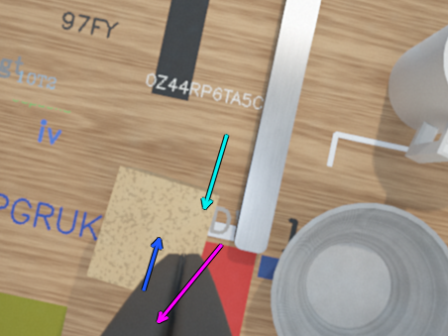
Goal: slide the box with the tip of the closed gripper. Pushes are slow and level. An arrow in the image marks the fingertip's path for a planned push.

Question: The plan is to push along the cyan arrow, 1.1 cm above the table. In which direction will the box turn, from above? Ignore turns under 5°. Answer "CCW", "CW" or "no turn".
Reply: CW

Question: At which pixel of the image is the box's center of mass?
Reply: (160, 228)

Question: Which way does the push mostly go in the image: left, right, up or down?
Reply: down
